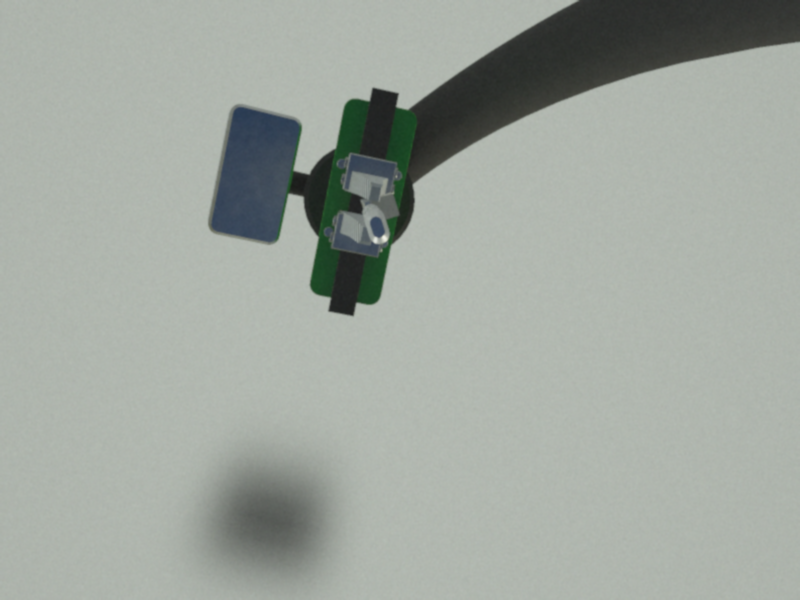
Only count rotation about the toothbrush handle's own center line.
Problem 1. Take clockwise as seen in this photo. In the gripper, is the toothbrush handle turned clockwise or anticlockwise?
anticlockwise
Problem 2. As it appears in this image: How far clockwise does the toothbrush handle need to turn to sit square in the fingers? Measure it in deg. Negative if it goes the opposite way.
29
